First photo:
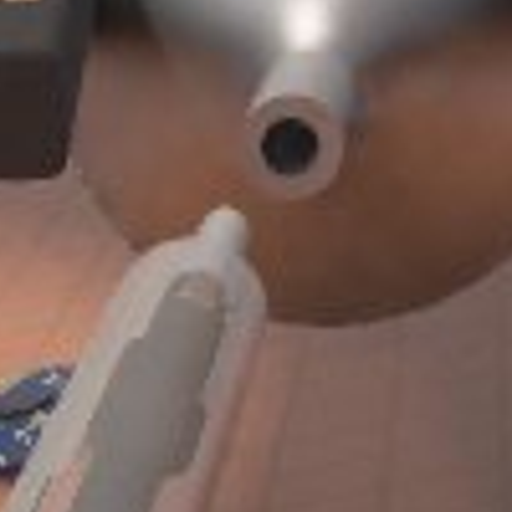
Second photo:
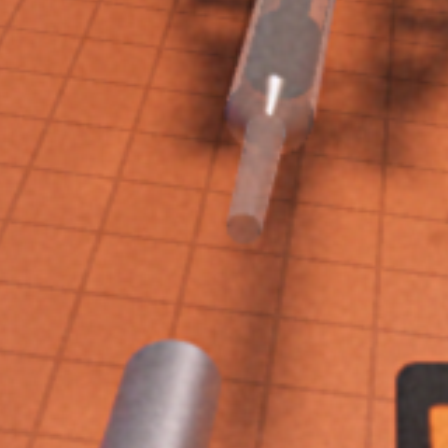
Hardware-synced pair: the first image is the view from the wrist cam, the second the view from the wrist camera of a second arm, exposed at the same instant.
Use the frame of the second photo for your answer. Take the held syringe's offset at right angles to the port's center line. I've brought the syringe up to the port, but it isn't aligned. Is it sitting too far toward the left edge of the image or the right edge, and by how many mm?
The right edge, 3 mm
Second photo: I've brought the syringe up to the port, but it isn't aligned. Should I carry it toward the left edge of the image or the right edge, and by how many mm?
The left edge, 3 mm
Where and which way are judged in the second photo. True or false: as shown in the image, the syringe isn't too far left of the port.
True
